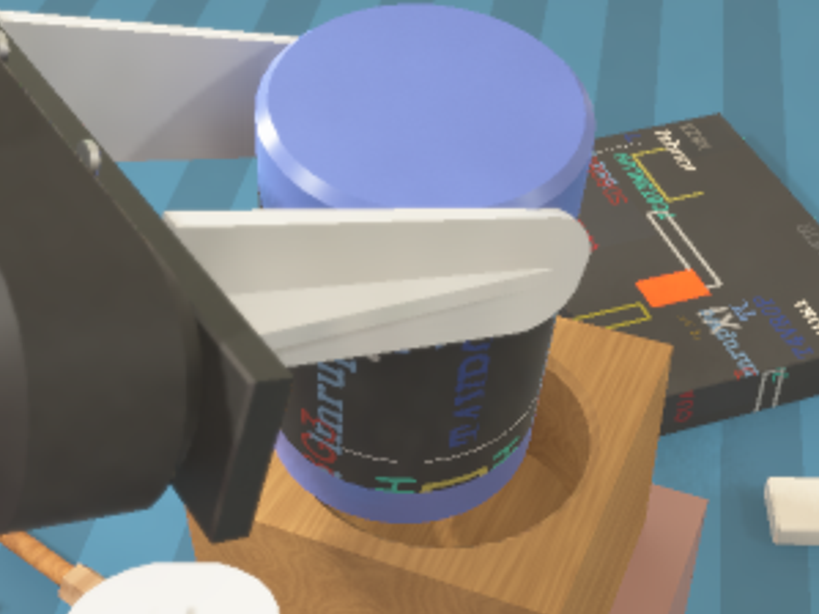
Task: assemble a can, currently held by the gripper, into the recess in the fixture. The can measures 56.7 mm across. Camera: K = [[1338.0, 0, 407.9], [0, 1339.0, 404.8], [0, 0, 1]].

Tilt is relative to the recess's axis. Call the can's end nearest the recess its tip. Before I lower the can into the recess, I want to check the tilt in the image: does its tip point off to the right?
No
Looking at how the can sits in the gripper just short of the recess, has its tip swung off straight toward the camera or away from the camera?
Its tip has swung 7° away from the camera.
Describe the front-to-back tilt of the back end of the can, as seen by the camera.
Leaning toward the camera
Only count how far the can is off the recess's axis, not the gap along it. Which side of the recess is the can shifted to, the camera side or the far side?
The camera side, 1.5 mm.
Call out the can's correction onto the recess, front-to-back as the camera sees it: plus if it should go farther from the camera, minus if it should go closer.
+1.5 mm
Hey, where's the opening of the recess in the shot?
(445, 428)
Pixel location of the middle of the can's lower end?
(399, 418)
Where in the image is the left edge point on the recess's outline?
(300, 431)
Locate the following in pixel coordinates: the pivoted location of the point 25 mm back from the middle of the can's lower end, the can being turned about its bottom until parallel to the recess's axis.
(396, 331)
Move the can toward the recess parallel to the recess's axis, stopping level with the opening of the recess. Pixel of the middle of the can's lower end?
(400, 434)
